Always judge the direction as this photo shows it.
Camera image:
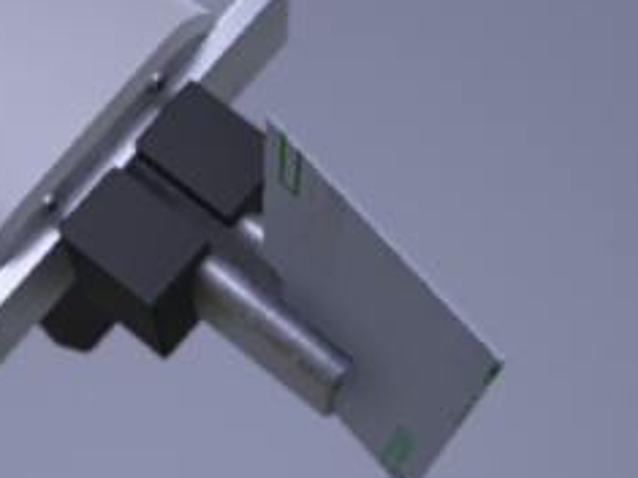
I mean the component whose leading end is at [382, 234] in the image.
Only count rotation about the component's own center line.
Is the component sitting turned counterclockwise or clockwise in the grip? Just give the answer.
clockwise
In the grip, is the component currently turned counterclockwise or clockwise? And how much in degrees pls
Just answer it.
clockwise, 9.2 deg
